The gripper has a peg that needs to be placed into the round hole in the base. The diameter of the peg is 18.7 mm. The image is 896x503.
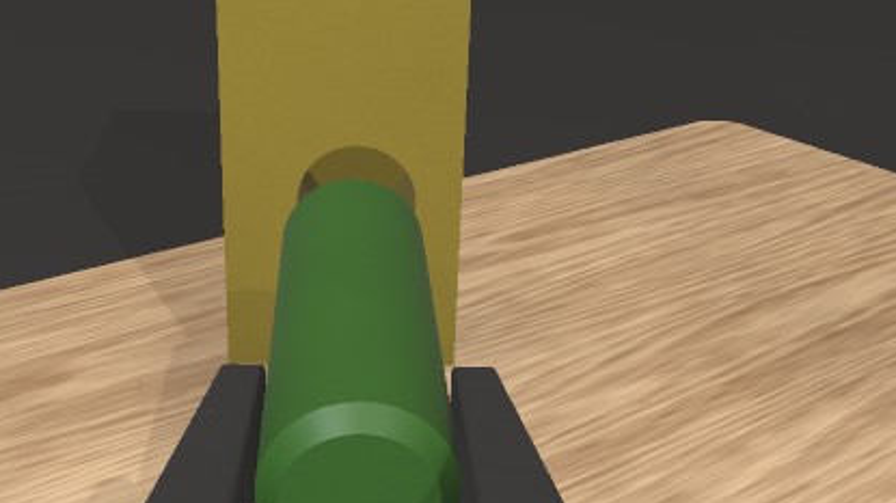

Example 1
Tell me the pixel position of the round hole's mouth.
(356, 202)
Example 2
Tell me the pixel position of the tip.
(352, 239)
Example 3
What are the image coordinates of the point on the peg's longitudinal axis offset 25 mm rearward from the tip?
(354, 323)
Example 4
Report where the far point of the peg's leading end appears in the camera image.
(351, 289)
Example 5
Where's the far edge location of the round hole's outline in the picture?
(355, 256)
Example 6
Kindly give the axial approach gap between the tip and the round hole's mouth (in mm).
36
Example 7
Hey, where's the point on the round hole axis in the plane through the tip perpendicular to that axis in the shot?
(354, 298)
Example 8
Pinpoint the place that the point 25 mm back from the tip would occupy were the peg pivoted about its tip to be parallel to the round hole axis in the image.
(350, 324)
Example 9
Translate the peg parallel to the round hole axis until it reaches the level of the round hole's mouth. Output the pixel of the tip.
(355, 151)
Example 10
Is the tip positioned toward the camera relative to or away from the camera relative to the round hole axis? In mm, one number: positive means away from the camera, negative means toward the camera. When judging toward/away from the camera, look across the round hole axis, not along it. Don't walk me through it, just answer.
-9
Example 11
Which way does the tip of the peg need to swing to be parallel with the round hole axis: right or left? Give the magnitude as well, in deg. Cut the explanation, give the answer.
1.2° right
